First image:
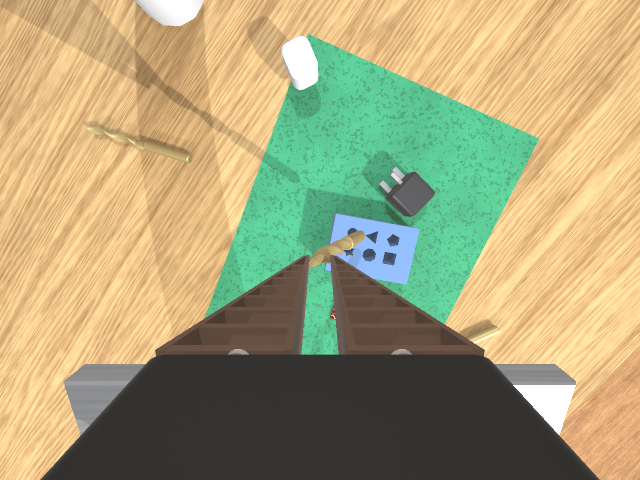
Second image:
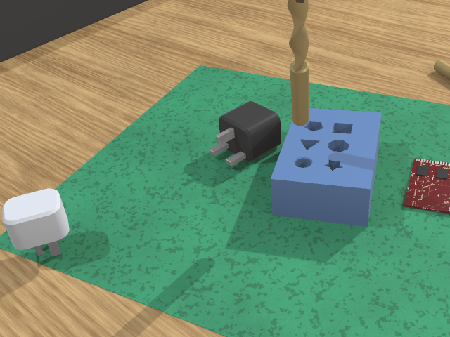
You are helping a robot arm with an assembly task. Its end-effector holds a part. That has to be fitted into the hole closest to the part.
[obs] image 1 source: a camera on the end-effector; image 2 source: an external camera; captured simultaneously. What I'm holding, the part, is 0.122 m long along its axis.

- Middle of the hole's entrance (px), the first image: (352, 233)
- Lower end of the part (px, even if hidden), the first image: (360, 235)
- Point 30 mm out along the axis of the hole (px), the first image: (356, 236)
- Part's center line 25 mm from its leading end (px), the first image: (354, 238)
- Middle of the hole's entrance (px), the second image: (303, 162)
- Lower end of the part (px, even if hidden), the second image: (300, 120)
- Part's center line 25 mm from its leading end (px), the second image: (300, 96)
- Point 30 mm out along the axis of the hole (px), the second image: (302, 126)
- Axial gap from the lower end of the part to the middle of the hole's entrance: 33.1 mm
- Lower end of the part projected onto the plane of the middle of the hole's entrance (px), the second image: (301, 159)
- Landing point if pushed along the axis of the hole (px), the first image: (355, 232)

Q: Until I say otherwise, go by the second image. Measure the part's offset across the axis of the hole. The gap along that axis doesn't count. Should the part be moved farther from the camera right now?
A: No

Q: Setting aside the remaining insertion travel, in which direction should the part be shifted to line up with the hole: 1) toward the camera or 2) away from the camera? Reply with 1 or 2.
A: 1

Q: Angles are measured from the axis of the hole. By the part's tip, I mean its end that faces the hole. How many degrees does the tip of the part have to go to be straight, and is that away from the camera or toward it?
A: 21°, toward the camera

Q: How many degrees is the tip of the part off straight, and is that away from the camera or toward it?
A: 21°, away from the camera

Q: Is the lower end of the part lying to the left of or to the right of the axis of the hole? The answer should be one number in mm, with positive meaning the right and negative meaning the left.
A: -1.1
